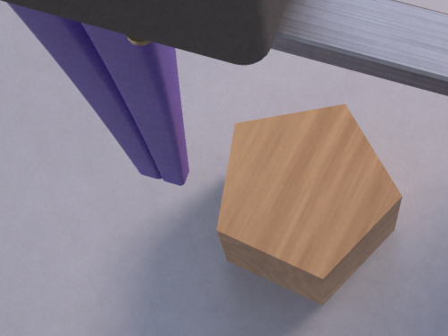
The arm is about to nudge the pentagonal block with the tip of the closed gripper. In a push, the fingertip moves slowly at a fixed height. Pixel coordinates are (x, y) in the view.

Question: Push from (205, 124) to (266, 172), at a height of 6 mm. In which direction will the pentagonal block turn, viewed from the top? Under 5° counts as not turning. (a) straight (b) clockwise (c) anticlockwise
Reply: a
